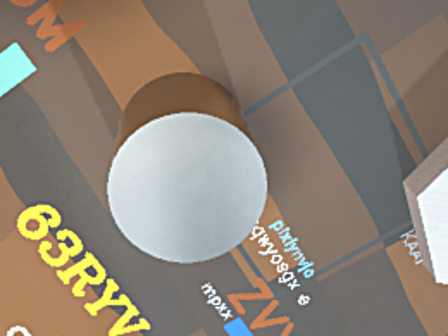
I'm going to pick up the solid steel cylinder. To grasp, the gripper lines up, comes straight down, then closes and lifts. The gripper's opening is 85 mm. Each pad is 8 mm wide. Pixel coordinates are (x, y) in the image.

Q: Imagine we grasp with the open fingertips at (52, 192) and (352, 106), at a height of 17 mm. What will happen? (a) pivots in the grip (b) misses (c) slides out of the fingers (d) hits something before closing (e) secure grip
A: e
